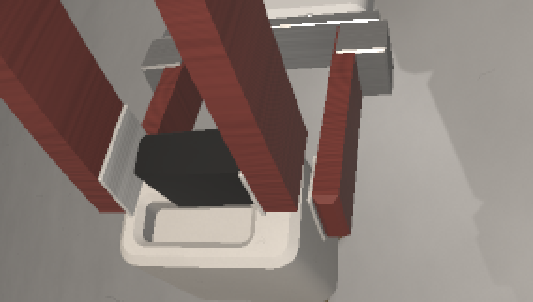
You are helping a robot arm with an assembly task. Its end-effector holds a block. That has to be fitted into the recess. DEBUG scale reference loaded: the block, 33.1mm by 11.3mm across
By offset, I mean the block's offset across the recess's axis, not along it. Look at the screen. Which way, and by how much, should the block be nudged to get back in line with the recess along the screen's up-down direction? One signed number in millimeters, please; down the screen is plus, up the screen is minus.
+7.6 mm
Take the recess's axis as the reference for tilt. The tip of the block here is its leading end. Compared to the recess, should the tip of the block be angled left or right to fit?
Left.
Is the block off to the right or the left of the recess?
It's off to the right.
